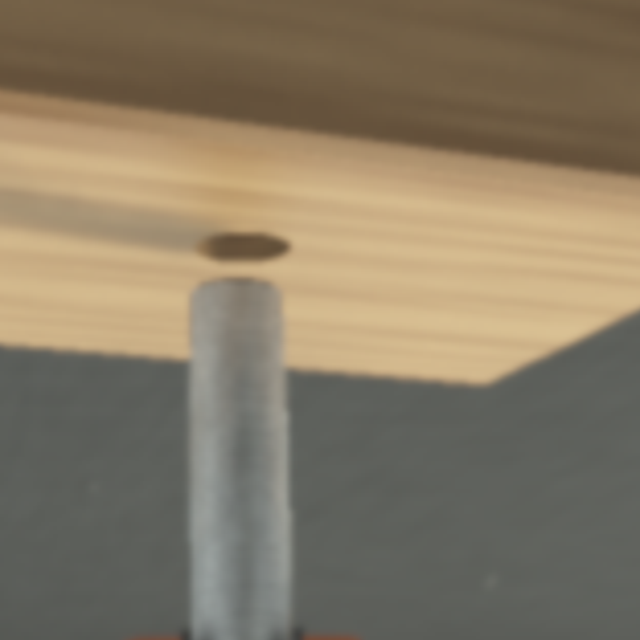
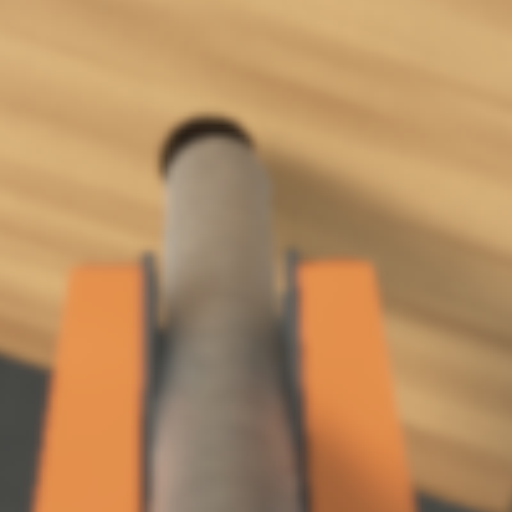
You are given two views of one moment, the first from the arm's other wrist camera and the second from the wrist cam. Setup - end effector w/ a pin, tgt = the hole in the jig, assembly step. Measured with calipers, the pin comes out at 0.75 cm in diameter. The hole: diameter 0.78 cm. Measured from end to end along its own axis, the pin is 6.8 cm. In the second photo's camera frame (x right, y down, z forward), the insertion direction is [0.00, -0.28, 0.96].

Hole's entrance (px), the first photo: (242, 248)
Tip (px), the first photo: (236, 290)
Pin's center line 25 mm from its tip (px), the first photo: (241, 602)
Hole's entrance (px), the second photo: (209, 162)
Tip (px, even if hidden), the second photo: (217, 184)
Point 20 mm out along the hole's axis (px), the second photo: (210, 254)
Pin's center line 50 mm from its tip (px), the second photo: (224, 491)
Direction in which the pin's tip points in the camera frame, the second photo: [0.00, -0.28, 0.96]
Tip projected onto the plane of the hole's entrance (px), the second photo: (217, 169)
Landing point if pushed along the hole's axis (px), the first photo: (235, 246)
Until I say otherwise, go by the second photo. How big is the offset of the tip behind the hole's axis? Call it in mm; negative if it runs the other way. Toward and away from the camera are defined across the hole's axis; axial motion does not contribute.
0.5
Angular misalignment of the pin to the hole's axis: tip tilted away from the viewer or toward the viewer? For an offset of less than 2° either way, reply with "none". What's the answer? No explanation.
none
